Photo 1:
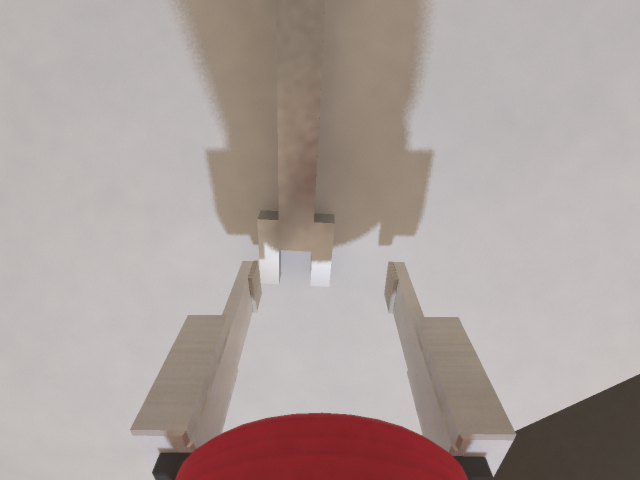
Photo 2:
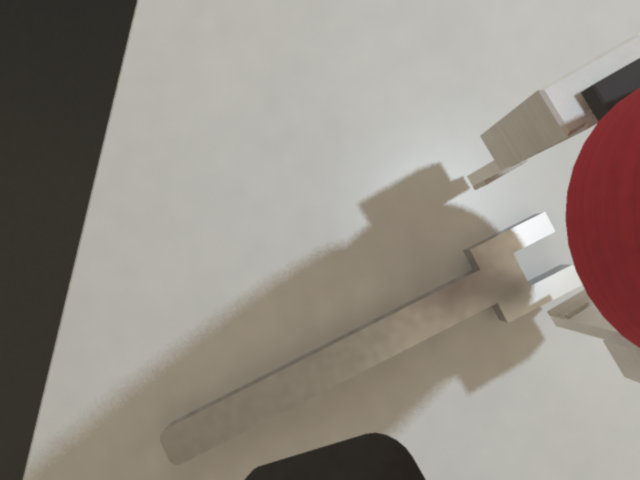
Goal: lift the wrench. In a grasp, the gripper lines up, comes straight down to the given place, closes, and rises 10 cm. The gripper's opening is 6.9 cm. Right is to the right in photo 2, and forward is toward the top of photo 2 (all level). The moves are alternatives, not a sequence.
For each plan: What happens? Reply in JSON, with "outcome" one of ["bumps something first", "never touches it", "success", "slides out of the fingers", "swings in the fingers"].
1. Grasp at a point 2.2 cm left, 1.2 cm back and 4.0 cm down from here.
{"outcome": "bumps something first"}
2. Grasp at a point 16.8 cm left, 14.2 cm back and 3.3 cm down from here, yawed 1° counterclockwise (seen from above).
{"outcome": "bumps something first"}
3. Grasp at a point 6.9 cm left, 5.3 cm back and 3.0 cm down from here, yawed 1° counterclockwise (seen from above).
{"outcome": "success"}
